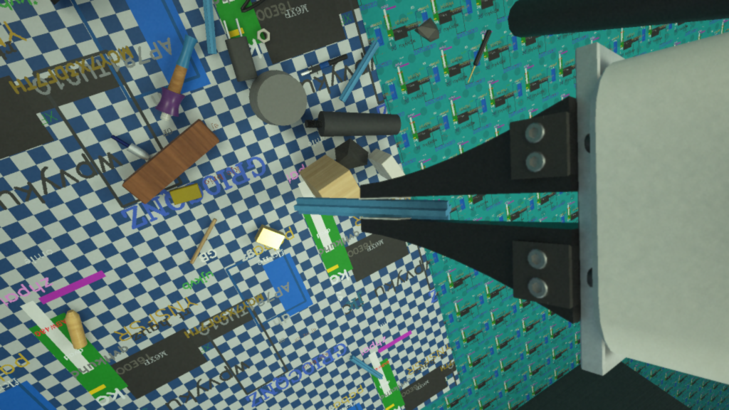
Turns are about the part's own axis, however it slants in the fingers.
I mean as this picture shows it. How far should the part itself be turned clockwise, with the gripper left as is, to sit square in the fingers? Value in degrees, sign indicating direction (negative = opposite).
+17.5

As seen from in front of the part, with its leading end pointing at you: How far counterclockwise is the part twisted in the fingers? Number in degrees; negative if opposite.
-17.5
